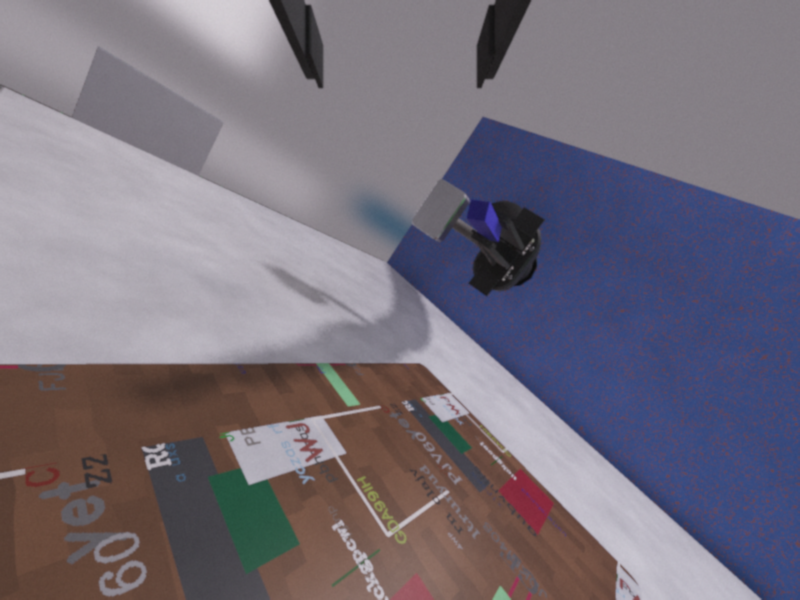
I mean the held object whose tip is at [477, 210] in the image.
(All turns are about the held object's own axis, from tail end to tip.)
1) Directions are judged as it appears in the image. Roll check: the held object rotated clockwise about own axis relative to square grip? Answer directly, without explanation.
No
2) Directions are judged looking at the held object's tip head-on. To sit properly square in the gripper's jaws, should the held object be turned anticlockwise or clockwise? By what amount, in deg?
23 degrees clockwise
